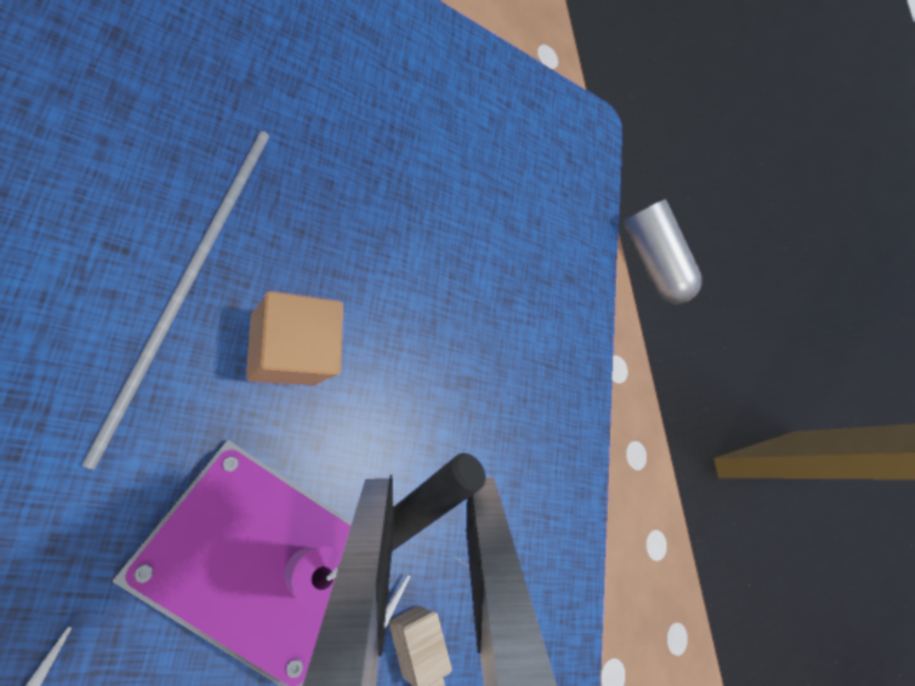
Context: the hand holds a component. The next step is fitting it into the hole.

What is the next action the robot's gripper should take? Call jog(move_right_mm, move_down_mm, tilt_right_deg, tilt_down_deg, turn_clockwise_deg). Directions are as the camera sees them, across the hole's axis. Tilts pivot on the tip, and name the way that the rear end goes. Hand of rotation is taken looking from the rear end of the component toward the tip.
jog(-1.9, 0.0, -15, 19, 0)
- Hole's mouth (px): (322, 578)
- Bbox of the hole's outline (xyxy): [311, 566, 333, 590]
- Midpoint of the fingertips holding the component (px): (430, 503)
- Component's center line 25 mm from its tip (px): (364, 550)
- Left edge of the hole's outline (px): (311, 578)
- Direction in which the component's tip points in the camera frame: [-0.55, 0.57, 0.61]
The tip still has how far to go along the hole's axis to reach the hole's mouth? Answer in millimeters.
Hard to tell when looking along the axis: probably 0 to 9 mm. A side view would help.
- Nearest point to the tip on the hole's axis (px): (322, 578)
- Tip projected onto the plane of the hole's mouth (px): (328, 578)
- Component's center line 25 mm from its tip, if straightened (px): (339, 582)
